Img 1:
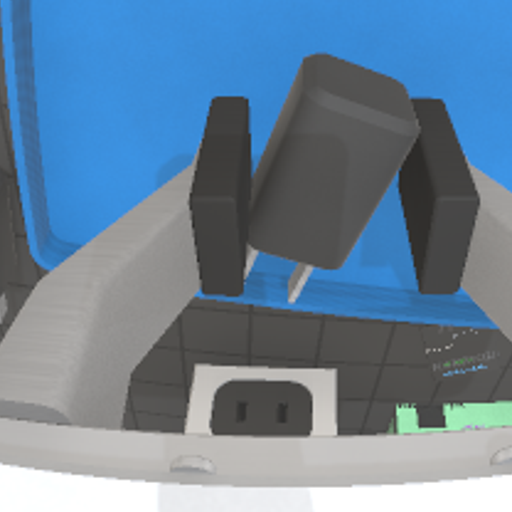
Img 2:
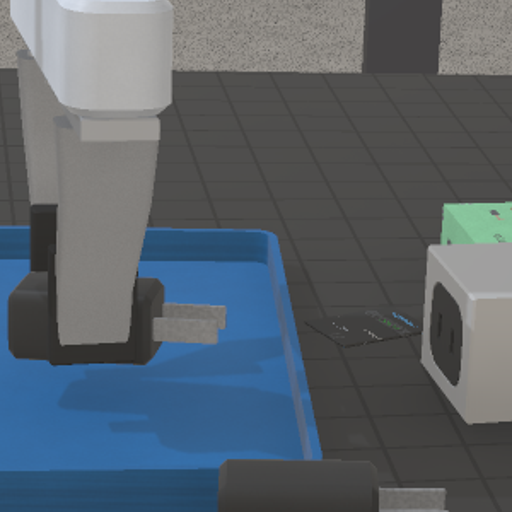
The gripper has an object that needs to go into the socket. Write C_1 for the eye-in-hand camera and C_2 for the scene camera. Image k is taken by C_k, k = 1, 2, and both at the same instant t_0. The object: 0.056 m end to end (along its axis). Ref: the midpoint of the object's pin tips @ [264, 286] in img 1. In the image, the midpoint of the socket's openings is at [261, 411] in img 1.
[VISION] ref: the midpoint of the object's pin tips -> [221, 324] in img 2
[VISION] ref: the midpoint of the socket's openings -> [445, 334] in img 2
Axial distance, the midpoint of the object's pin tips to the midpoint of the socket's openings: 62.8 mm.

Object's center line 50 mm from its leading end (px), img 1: [352, 109]
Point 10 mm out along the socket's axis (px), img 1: [260, 394]
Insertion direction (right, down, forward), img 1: [-0.02, 0.82, 0.57]
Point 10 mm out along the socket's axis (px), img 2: [411, 335]
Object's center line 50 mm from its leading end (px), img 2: [37, 315]
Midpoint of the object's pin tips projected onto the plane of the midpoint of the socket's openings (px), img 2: [443, 314]
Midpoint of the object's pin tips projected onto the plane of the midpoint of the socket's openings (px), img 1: [272, 425]
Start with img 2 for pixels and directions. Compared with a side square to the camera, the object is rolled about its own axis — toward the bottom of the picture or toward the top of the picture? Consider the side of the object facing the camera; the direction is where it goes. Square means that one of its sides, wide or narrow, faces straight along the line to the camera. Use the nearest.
Down
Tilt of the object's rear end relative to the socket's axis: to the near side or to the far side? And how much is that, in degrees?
Far side, 20°
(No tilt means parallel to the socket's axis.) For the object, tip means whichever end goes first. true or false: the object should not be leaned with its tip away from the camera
false
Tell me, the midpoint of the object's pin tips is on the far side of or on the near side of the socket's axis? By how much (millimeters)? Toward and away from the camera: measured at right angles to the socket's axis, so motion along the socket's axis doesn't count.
Far side, 1.8 mm
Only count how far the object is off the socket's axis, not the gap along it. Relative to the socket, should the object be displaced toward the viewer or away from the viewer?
Toward the viewer
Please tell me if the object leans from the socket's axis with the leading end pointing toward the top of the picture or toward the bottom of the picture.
Down
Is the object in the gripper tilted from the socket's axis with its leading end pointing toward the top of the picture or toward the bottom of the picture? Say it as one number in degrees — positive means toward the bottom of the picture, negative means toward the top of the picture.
6
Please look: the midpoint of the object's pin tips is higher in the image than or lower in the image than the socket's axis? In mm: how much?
Higher, 5.7 mm
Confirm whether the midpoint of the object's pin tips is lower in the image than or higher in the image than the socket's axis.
Higher
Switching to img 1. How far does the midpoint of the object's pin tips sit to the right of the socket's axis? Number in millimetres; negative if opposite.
3.1
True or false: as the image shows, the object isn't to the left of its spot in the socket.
True
